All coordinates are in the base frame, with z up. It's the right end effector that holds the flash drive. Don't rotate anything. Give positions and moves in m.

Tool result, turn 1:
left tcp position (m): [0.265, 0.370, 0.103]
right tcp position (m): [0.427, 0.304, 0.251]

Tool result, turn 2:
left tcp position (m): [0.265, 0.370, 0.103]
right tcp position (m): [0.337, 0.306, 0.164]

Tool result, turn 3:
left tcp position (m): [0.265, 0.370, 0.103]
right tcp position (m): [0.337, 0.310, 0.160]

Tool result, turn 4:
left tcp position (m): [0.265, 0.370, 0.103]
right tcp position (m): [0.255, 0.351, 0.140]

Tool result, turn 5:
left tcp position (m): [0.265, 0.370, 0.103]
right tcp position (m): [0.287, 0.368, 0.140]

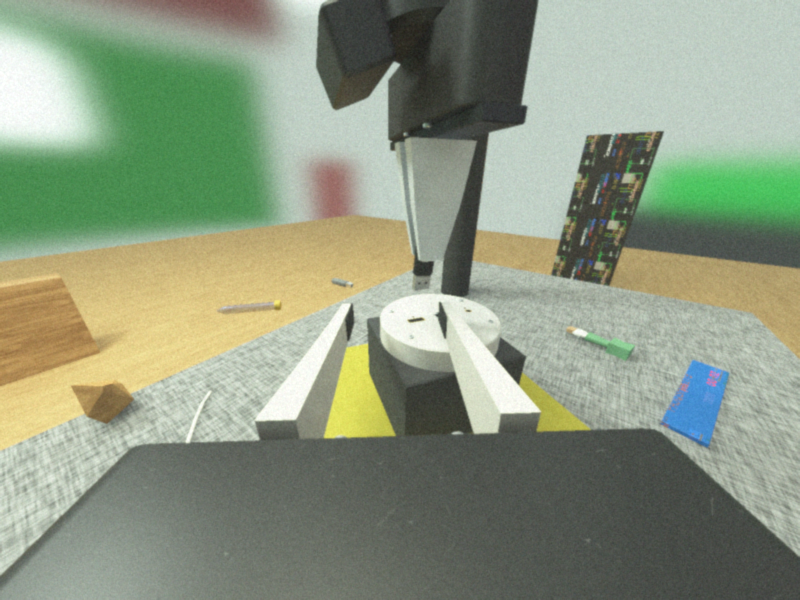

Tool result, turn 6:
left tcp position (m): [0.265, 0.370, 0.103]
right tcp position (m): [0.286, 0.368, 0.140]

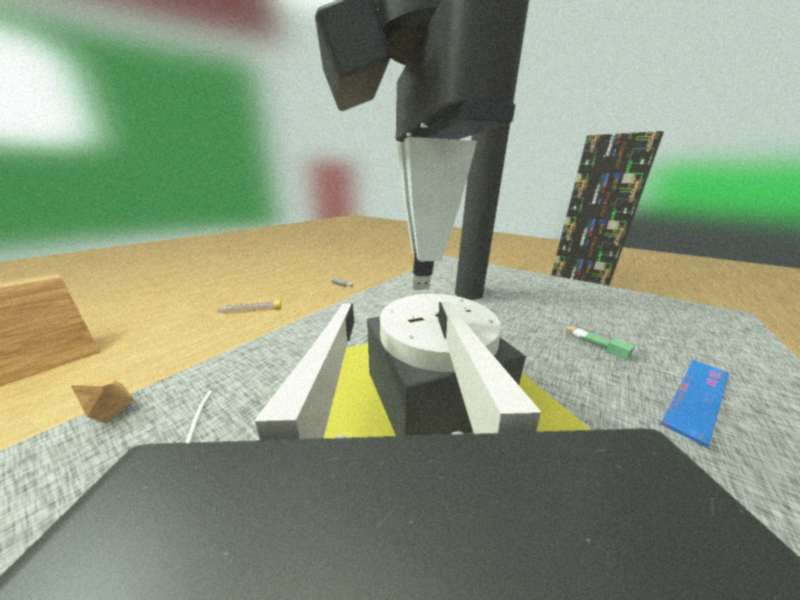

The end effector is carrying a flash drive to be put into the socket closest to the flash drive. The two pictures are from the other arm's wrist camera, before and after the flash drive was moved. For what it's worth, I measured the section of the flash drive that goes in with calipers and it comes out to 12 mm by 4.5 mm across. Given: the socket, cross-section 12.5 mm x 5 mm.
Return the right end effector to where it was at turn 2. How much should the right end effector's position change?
[0.051, -0.062, 0.024]
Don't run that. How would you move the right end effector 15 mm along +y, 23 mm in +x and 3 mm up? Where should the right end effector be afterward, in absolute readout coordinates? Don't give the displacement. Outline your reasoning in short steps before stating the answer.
Now at [0.286, 0.368, 0.140]
Move by [0.023, 0.015, 0.003]
x: 0.286 + 0.023 = 0.309
y: 0.368 + 0.015 = 0.383
z: 0.140 + 0.003 = 0.143
So: [0.309, 0.383, 0.143]
